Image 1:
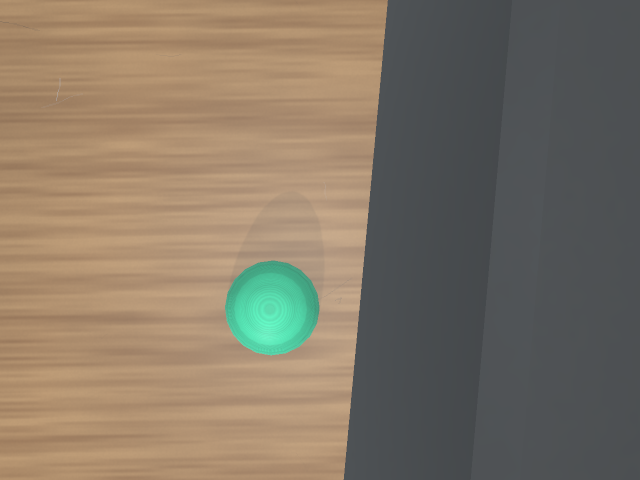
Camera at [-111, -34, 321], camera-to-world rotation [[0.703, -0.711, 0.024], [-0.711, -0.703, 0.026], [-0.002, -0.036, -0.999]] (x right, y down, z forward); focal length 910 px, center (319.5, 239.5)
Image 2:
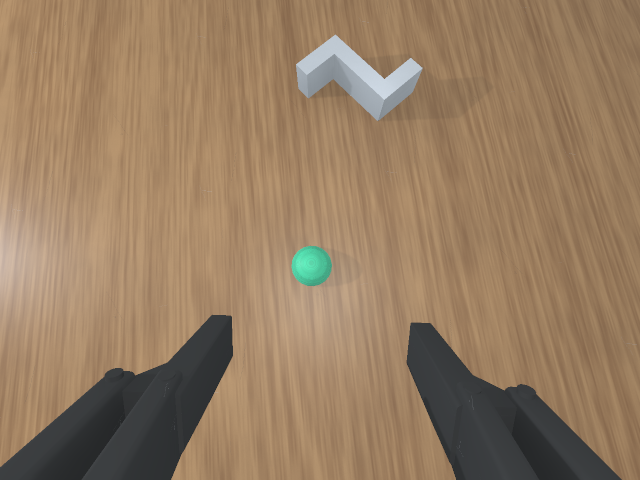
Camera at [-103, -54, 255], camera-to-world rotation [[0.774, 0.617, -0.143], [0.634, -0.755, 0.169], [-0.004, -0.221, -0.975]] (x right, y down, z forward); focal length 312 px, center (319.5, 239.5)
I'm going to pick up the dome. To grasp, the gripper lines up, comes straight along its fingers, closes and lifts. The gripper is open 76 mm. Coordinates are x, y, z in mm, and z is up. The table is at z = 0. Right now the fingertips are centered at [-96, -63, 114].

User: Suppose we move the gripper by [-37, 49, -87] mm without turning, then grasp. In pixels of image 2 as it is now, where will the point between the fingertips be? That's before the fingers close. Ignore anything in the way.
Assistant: [323, 244]

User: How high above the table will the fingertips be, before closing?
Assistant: 27 mm

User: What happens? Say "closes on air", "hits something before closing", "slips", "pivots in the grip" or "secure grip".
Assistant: closes on air
